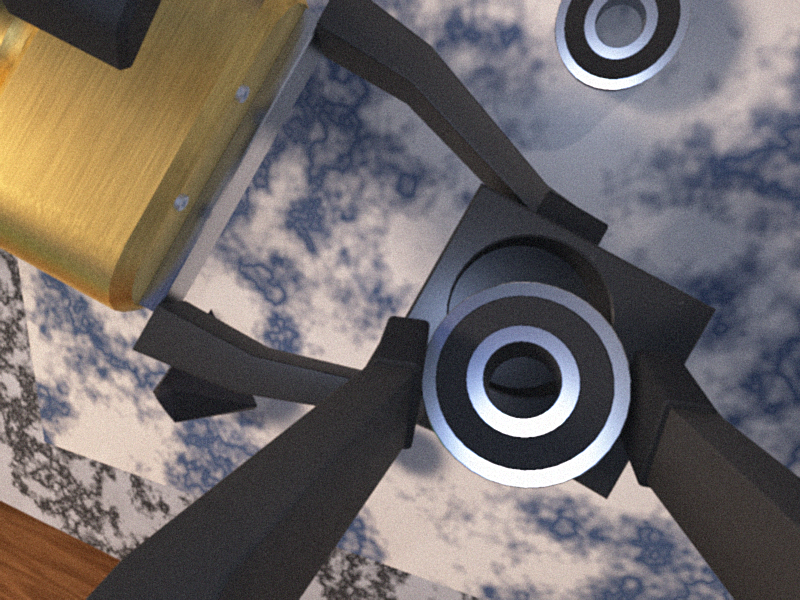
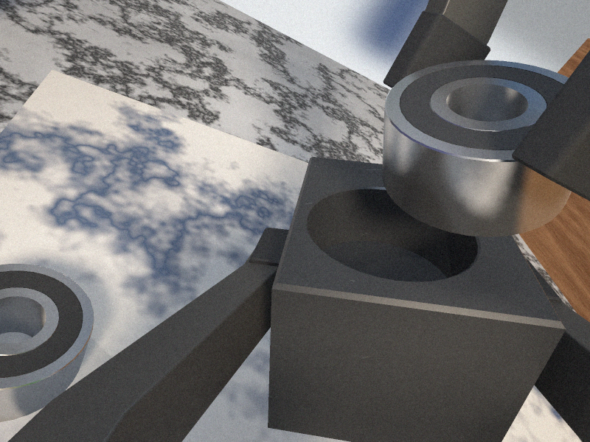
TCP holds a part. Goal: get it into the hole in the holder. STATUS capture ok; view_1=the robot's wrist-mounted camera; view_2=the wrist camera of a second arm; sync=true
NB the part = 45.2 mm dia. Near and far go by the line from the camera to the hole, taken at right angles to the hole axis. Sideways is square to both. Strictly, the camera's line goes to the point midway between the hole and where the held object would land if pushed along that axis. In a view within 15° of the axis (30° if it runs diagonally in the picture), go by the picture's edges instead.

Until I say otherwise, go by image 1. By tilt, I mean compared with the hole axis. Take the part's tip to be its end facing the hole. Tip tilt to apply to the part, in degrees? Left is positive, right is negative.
+8°
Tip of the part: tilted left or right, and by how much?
Right by 8°
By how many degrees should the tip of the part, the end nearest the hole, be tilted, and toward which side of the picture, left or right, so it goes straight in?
8° to the left
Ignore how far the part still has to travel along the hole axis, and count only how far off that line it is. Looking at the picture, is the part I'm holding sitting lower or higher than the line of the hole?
lower
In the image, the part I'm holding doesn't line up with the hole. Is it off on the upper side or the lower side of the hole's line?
lower
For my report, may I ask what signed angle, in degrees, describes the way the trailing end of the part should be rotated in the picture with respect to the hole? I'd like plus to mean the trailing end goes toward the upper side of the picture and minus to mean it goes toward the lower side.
-14°
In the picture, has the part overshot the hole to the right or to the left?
It has overshot to the left.
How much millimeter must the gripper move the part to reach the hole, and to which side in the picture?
4 mm to the right
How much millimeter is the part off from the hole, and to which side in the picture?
4 mm to the left
